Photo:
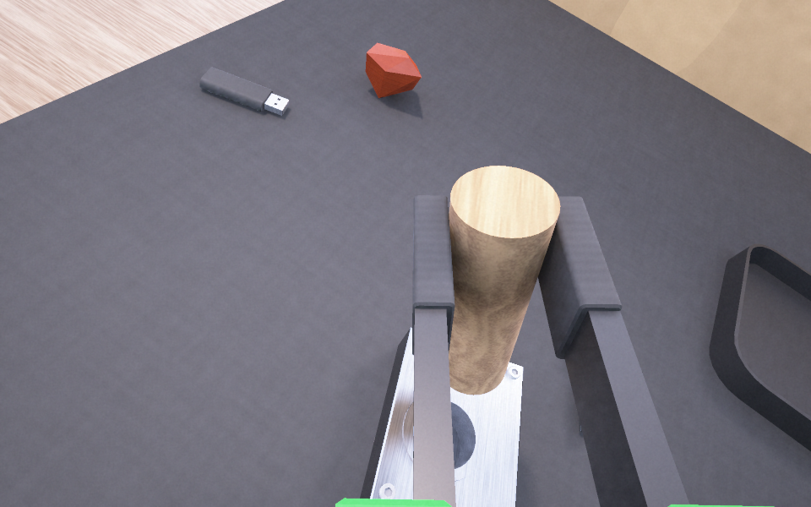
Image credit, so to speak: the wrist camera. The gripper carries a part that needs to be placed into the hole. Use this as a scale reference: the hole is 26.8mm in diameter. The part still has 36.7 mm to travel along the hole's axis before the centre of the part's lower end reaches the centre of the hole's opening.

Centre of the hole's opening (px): [444, 433]
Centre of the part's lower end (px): [470, 361]
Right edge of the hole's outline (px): [475, 435]
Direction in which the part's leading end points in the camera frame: [0.01, 0.67, 0.74]
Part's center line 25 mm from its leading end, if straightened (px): [502, 332]
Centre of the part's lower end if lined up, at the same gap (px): [483, 407]
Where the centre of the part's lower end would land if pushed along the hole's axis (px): [435, 393]
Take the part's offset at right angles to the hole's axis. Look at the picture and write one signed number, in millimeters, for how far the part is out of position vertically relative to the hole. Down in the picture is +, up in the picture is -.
-16 mm
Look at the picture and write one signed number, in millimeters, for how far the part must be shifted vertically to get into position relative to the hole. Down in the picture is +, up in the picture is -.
+16 mm
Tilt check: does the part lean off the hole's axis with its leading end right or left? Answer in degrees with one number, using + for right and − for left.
16.8
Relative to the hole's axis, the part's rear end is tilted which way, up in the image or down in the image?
Up
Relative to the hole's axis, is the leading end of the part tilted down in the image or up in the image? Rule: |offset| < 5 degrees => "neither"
Down
